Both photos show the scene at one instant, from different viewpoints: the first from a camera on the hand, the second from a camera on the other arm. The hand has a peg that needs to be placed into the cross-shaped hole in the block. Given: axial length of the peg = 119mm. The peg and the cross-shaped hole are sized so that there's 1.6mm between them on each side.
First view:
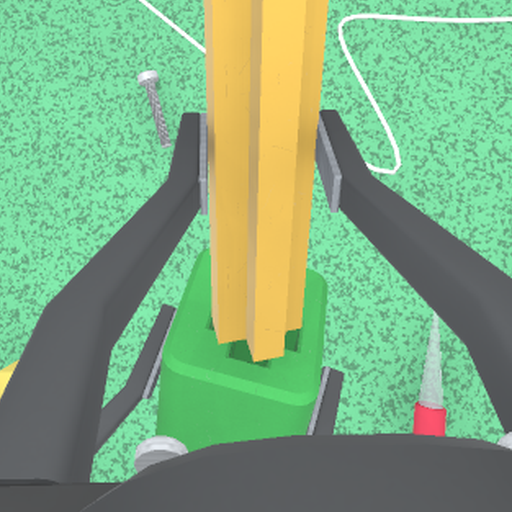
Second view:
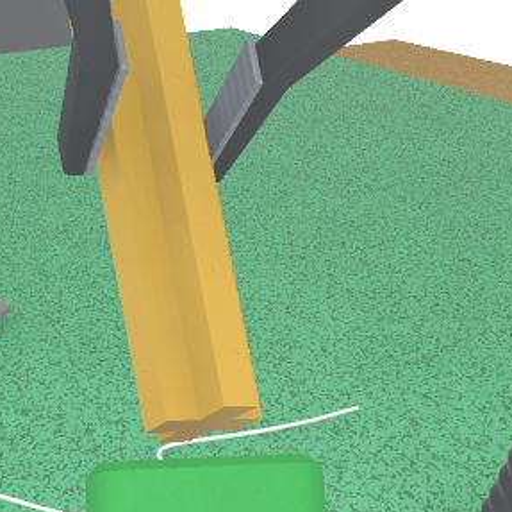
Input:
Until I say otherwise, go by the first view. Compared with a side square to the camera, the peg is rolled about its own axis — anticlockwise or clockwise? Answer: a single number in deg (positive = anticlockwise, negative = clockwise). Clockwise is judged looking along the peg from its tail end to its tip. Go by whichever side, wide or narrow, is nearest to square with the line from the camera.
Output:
17

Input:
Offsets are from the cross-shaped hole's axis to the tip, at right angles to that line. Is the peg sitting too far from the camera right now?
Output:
No

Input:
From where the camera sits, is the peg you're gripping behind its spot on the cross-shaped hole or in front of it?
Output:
In front

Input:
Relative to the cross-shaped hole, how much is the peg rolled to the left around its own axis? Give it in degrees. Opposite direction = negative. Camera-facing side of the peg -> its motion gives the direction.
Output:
-25

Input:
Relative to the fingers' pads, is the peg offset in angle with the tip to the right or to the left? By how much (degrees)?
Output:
0°

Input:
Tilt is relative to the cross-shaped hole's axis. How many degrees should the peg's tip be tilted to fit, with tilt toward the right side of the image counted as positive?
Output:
-7°

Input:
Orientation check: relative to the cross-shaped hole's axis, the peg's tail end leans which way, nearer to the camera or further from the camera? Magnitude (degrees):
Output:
0°

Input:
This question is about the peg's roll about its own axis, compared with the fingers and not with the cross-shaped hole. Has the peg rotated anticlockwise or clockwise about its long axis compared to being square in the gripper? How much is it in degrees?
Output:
Anticlockwise, 12°

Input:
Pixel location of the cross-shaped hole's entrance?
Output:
(255, 323)

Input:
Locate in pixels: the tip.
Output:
(256, 324)

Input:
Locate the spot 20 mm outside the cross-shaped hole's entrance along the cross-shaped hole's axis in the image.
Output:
(264, 279)

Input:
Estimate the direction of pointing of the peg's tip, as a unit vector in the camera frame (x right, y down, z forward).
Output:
[0.02, 0.87, 0.49]

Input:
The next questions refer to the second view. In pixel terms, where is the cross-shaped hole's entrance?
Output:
(200, 476)

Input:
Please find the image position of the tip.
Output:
(205, 425)

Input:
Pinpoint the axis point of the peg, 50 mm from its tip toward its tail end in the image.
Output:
(163, 209)

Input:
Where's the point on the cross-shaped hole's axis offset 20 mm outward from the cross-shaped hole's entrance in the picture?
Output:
(194, 391)

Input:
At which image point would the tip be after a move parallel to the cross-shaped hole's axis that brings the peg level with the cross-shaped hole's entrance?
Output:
(208, 469)

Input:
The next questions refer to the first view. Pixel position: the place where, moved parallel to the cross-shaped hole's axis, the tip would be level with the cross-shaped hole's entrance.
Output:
(252, 345)

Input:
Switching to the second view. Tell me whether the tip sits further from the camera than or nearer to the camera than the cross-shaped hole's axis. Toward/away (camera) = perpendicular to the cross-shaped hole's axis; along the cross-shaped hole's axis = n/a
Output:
Nearer

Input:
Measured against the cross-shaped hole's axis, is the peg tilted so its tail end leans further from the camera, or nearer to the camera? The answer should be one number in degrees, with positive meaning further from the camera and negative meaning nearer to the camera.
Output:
-1
